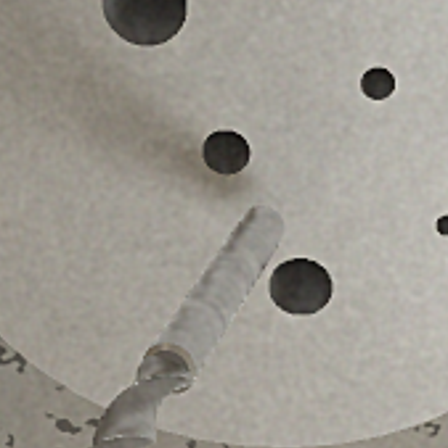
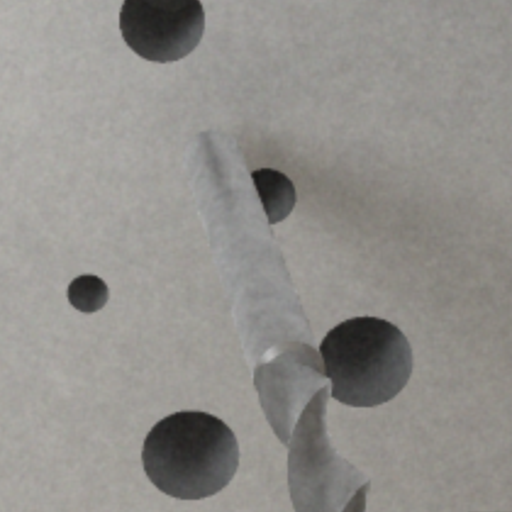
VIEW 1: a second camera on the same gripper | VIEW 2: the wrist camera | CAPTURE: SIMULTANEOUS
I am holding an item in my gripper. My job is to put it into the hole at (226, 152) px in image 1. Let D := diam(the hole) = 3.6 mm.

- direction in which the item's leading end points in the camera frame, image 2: [-0.24, -0.38, 0.89]
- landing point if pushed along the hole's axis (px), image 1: (267, 202)
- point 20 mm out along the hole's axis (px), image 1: (197, 275)
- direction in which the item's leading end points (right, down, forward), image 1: [0.21, -0.46, 0.86]
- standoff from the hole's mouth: 0.41 cm
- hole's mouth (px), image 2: (266, 196)
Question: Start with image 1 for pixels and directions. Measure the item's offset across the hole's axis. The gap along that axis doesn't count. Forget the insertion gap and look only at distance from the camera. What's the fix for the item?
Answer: Move it toward the camera.
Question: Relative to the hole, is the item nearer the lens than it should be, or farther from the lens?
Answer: Farther
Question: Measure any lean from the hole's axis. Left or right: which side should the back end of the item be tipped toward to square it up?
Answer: Right
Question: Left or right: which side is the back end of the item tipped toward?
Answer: Left
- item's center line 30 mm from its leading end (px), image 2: (300, 404)
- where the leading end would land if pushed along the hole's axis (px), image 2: (211, 135)
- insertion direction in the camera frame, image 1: [0.07, -0.57, 0.82]
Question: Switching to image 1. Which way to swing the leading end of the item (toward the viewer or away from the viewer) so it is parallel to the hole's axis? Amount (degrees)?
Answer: toward, 5°
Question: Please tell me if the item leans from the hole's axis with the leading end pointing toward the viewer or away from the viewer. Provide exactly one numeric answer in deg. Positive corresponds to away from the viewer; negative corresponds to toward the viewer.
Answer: 5
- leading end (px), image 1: (263, 226)
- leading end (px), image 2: (211, 154)
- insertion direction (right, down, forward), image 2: [-0.10, -0.28, 0.96]
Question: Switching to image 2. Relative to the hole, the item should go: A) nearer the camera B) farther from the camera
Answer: B
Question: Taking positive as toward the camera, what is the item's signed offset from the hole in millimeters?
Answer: +3.8 mm
